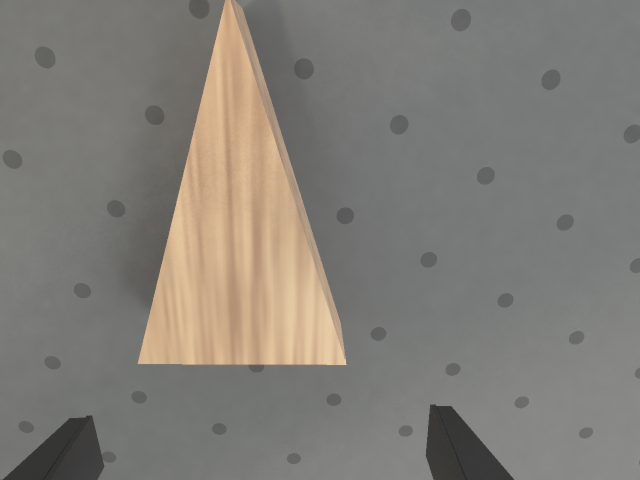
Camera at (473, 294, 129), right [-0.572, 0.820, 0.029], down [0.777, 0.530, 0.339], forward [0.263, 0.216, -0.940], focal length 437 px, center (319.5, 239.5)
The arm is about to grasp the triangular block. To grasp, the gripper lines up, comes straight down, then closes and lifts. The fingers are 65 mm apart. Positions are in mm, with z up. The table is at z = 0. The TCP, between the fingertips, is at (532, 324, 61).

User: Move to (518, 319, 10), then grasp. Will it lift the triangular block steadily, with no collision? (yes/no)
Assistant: no
